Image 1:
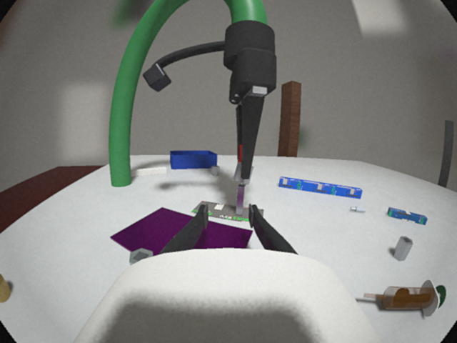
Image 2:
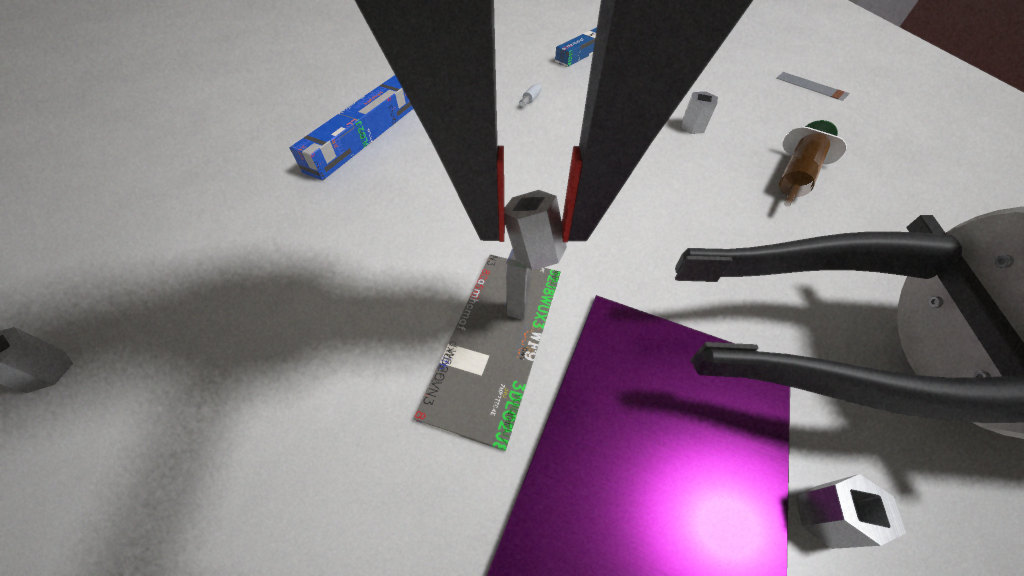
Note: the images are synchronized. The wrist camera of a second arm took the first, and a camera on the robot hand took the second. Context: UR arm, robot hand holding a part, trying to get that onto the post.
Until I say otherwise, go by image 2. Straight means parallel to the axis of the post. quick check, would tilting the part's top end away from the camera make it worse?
yes
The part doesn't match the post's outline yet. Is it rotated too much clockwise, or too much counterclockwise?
It's rotated too much clockwise.
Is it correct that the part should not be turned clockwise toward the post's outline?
Yes
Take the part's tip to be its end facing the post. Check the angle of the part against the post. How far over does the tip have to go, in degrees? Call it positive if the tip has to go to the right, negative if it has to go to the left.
-16°
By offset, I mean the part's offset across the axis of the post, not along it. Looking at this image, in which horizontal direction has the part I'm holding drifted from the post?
To the right.
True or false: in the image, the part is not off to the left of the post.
True
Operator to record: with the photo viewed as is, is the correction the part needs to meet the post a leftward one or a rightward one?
Leftward
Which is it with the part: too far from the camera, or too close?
Too close to the camera, 3 mm.
